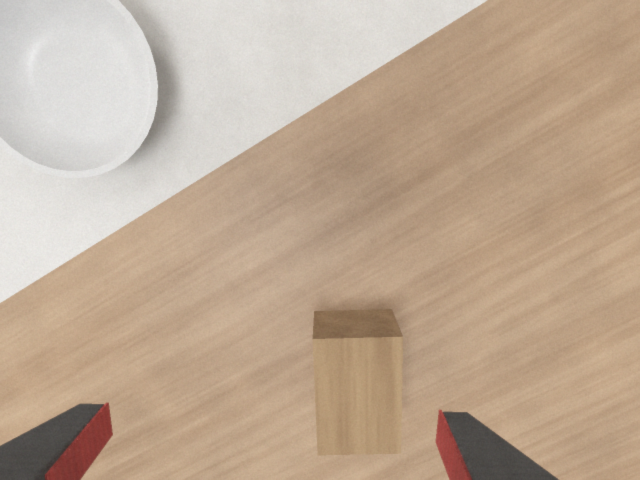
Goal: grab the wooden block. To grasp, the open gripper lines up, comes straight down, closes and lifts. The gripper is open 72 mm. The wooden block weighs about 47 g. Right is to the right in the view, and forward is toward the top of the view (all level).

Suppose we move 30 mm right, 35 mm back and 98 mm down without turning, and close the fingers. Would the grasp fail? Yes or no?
No

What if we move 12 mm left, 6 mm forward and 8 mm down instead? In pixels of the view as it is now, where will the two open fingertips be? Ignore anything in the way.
(75, 372) and (376, 379)

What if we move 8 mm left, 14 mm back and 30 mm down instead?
(143, 391) and (379, 396)

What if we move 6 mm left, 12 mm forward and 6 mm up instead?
(56, 388) and (419, 396)

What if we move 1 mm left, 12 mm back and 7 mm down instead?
(129, 442) and (422, 449)
